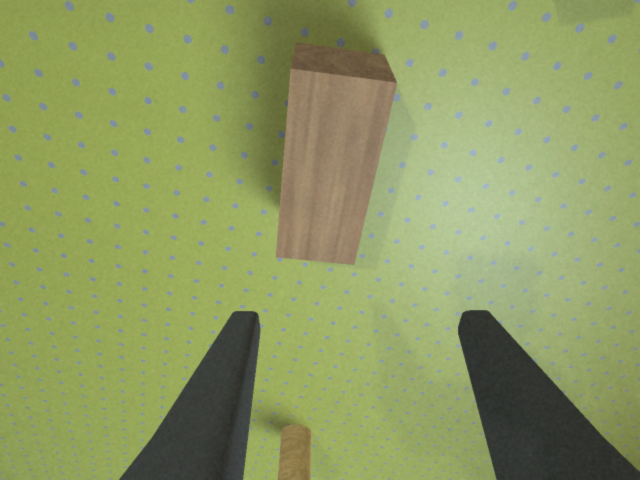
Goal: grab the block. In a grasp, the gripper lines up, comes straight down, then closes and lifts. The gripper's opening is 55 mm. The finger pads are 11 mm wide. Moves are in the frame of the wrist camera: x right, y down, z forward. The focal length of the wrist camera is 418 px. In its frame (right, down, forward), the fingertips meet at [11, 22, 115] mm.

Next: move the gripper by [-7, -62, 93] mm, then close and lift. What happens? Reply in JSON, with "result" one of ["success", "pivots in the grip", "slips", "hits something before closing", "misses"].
{"result": "success"}
